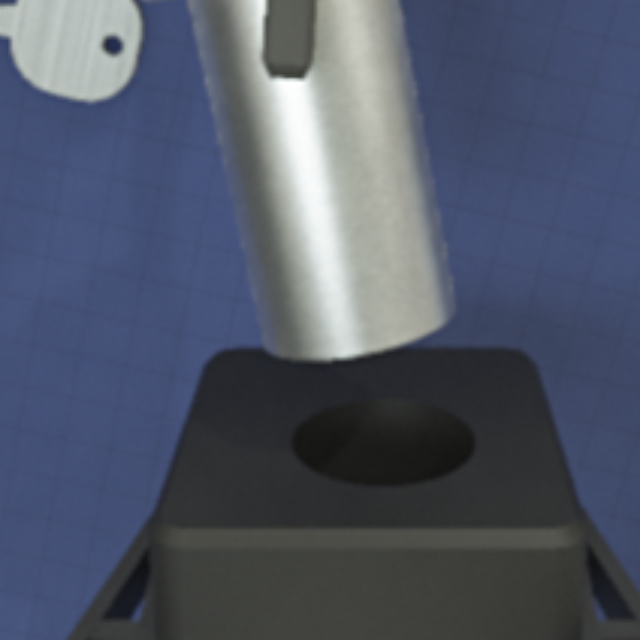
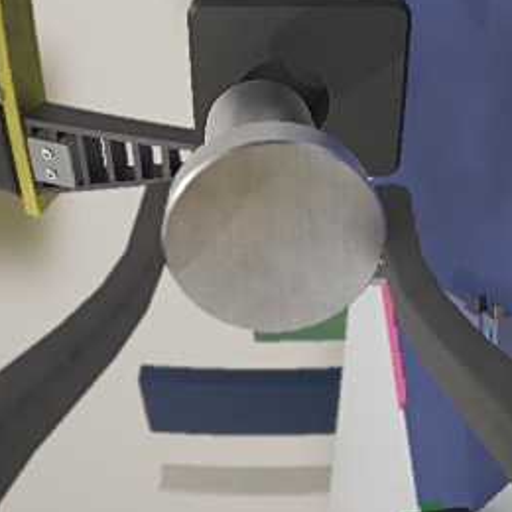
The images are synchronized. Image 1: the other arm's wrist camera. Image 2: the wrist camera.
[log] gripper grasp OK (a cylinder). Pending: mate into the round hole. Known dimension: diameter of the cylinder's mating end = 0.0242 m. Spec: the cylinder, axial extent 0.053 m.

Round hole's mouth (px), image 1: (383, 439)
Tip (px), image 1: (360, 323)
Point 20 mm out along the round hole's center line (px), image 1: (383, 298)
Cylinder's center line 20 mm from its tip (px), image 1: (328, 168)
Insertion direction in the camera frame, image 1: [0.00, 0.96, 0.29]
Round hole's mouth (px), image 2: (281, 104)
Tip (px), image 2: (259, 130)
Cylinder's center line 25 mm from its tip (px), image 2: (265, 174)
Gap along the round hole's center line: 18.5 mm
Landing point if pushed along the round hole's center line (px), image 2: (262, 93)
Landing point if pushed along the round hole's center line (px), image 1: (360, 456)
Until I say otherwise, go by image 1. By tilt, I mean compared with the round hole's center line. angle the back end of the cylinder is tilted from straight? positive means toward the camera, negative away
-5°
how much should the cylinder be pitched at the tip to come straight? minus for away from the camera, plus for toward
-5°
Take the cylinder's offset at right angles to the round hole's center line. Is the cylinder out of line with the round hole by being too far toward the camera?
Yes
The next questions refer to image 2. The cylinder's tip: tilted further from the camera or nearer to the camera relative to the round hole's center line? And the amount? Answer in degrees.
11 degrees further
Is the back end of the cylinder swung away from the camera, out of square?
No
